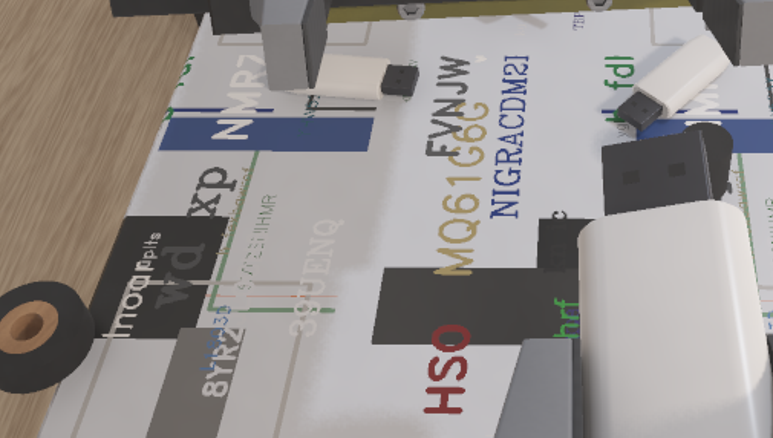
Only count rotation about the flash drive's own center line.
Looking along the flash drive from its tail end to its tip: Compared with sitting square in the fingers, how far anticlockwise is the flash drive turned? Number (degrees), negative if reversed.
12
